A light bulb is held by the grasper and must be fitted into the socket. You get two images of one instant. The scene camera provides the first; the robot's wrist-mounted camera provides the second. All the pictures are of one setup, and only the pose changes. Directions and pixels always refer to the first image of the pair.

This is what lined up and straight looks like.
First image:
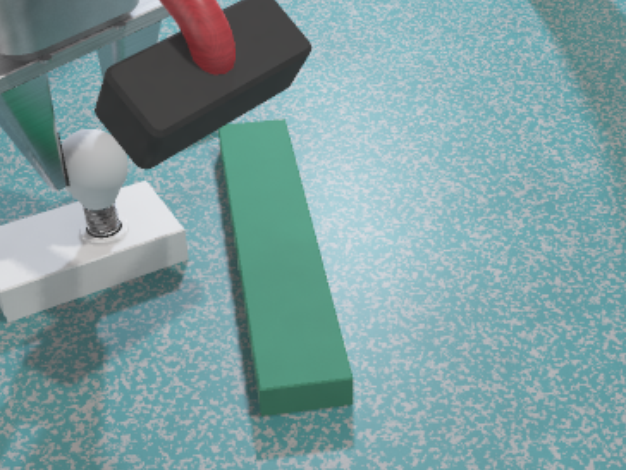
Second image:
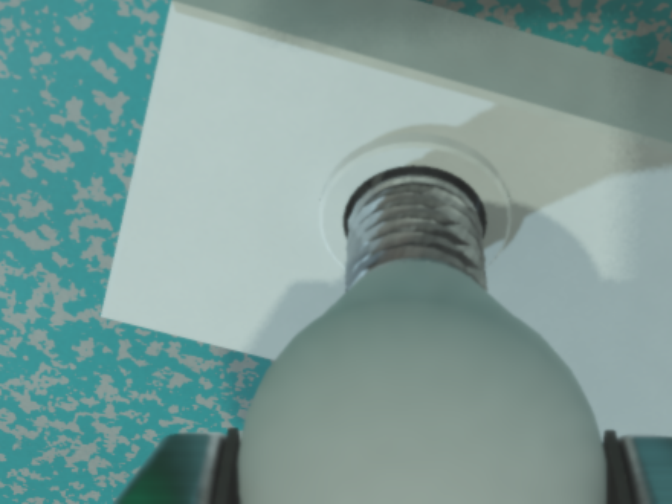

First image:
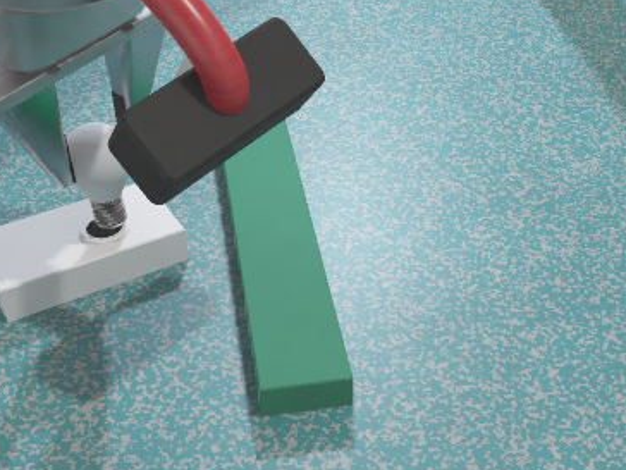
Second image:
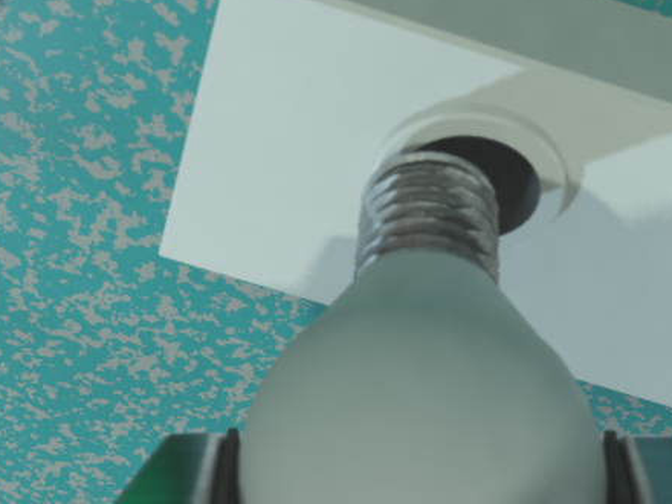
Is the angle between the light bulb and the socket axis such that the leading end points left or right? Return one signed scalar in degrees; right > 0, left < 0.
+2
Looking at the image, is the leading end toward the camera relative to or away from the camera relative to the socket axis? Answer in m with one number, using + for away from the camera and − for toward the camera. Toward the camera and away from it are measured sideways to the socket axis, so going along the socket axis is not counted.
+0.0014

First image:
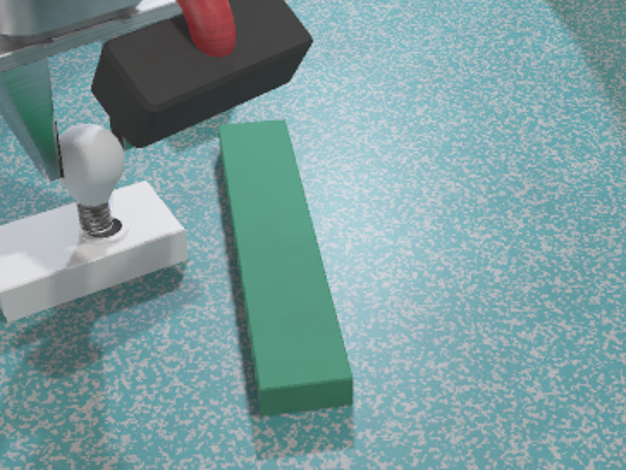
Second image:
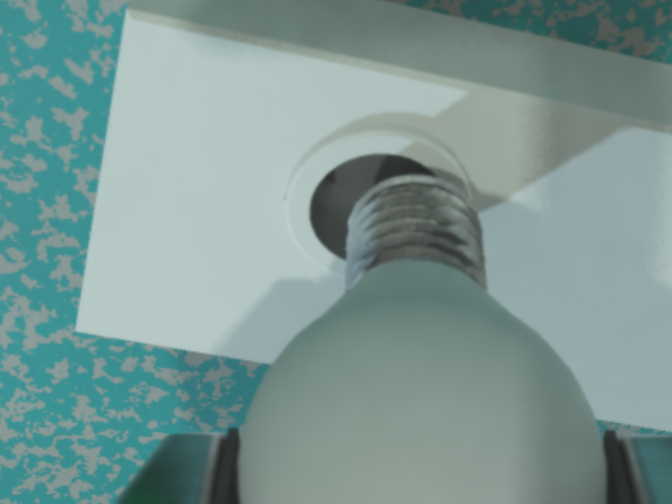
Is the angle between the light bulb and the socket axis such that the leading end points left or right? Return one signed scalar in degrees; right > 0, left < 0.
-3
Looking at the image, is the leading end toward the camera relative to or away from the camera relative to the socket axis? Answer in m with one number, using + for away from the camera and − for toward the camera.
-0.0021

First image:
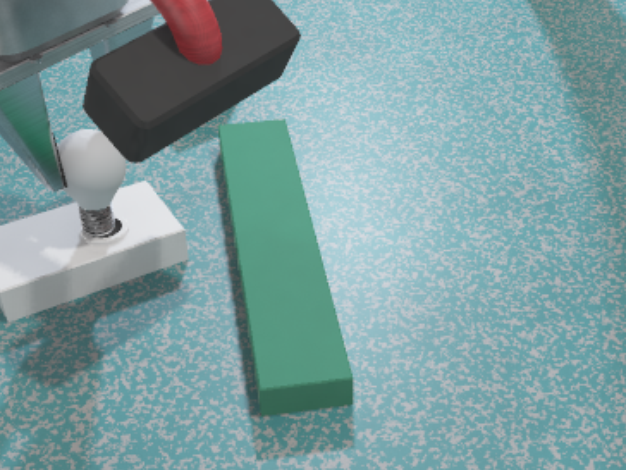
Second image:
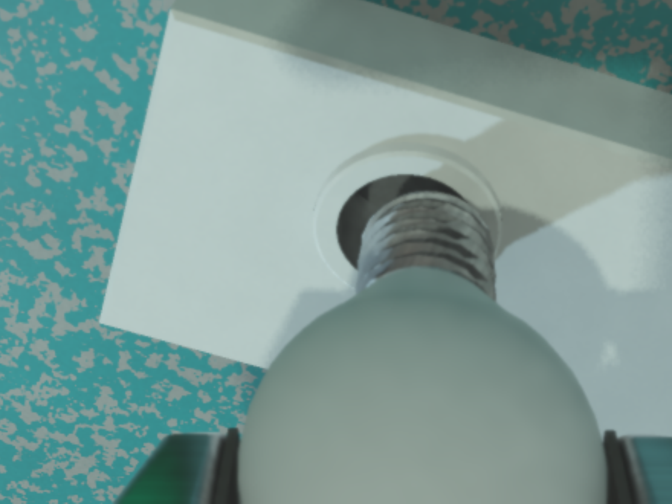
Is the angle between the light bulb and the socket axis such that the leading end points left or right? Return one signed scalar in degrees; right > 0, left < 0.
-2
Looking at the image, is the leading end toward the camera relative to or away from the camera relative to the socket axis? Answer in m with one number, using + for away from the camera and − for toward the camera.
-0.0007

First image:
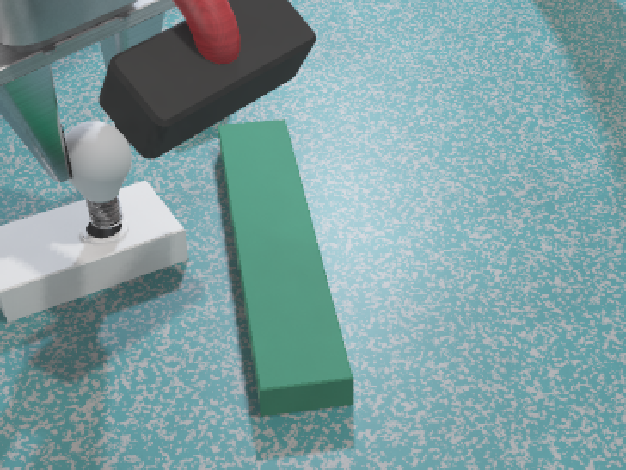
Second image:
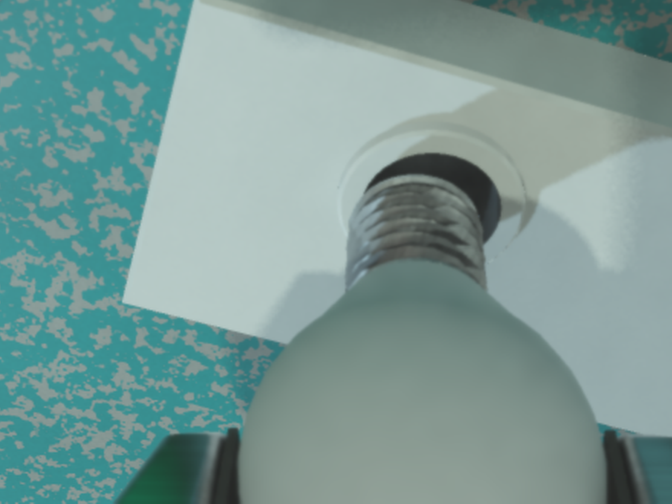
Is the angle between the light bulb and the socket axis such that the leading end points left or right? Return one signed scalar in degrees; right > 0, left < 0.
0
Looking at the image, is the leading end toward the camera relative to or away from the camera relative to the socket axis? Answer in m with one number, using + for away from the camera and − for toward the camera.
+0.0006
